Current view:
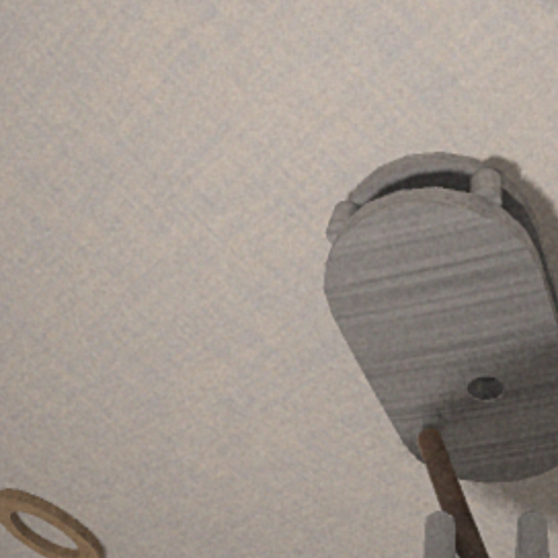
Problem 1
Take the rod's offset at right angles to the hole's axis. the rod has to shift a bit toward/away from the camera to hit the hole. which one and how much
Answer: toward, 13 mm

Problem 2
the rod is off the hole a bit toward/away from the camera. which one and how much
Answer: away, 13 mm

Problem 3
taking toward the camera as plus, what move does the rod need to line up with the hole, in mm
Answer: +13 mm

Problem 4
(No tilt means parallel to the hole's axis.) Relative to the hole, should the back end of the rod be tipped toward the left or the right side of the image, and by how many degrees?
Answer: Toward the left side, 19.0 degrees

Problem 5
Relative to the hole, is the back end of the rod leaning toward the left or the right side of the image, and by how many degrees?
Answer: Toward the right side, 19.0 degrees

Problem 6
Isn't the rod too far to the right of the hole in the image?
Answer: No

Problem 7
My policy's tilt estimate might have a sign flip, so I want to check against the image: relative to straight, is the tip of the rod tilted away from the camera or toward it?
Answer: The tip is tilted away from the camera.

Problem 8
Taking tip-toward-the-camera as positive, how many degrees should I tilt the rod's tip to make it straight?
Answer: 1.7 degrees

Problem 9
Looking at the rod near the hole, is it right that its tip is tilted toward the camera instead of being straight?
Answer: No
